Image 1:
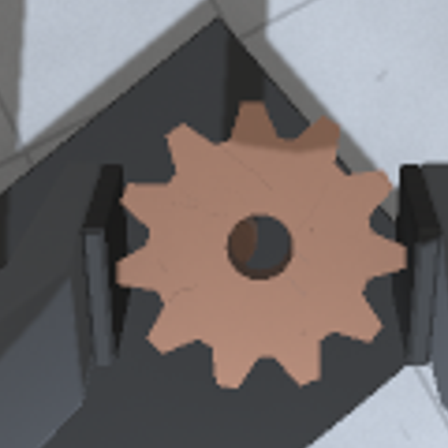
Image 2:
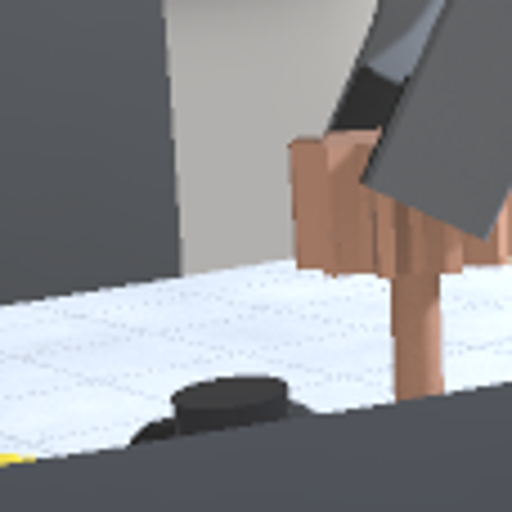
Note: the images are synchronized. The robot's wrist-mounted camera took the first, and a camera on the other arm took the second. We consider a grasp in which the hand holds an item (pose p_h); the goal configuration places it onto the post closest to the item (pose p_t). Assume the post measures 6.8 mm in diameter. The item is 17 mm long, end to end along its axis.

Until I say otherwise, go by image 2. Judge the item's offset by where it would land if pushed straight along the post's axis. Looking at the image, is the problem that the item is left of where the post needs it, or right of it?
It's left of it.
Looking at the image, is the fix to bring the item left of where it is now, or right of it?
The fix is to bring it right.
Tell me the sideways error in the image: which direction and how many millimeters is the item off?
Left, 0.8 mm
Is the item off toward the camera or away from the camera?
away from the camera
